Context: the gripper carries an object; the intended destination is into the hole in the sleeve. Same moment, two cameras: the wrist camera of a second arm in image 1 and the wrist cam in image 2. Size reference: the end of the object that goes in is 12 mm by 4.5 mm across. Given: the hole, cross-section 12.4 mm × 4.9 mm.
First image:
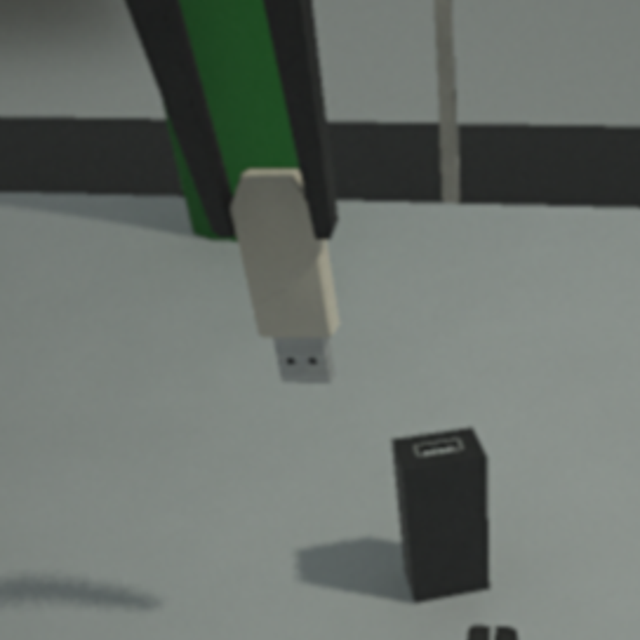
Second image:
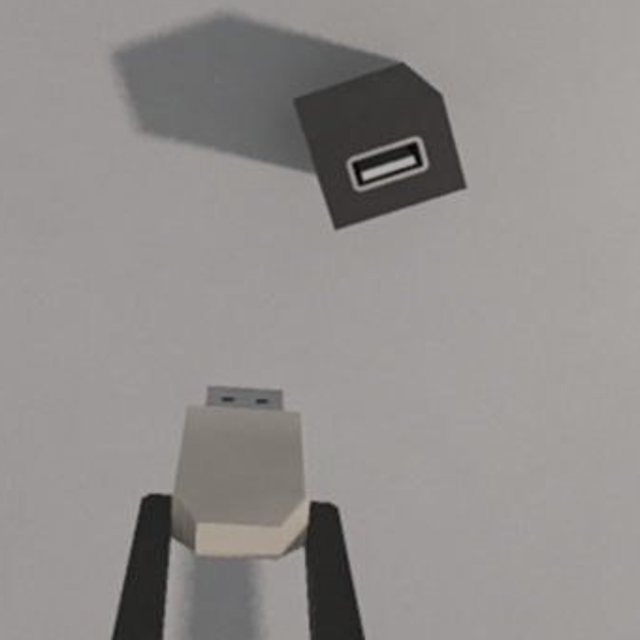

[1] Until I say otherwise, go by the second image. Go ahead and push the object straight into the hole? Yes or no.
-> No. Turn the object 22° anticlockwise, as seen from its back end. Shift the object 33.0 mm to the right and 22.8 mm nearer to the camera. Then slide it straight in.
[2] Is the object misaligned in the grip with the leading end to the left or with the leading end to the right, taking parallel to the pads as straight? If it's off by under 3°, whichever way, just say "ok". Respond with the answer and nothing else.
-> ok
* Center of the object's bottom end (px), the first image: (308, 379)
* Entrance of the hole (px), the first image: (438, 447)
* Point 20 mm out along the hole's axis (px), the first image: (434, 385)
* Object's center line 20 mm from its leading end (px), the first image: (293, 297)
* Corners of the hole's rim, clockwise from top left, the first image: (416, 446), (457, 440), (461, 448), (419, 454)
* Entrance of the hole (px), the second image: (387, 164)
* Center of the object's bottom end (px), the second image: (244, 400)
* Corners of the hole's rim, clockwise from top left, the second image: (350, 162), (417, 140), (424, 166), (358, 187)
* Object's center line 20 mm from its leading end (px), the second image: (242, 452)
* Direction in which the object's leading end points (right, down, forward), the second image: [0.02, -0.36, 0.93]
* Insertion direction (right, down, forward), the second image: [-0.01, -0.36, 0.93]
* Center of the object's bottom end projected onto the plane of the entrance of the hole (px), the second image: (242, 326)
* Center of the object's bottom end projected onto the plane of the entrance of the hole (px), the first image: (329, 506)
